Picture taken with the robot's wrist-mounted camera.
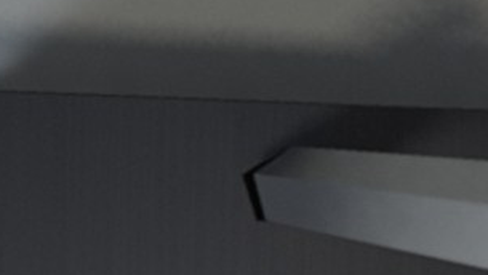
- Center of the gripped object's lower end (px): [290, 187]
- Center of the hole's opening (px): [282, 188]
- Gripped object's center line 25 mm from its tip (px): [357, 197]
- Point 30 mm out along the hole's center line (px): [273, 196]
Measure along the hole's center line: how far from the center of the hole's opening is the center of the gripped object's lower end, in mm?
Hard to tell when looking along the axis: probably 0 to 11 mm. A look from the side would help.
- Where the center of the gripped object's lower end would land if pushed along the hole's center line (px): [291, 186]
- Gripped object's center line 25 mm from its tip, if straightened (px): [284, 194]
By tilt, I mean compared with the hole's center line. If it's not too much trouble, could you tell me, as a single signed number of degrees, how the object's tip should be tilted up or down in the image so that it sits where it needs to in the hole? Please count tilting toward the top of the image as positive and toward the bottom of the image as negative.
-2°
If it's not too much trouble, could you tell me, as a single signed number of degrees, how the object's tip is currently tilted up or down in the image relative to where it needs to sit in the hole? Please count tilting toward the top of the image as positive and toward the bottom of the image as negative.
+2°
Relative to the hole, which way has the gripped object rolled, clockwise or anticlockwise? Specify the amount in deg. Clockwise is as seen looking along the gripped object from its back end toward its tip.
Clockwise, 1°
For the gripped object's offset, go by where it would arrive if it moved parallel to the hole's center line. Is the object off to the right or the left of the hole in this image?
The right
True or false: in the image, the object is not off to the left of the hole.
True
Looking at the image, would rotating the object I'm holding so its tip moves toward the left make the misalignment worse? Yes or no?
Yes
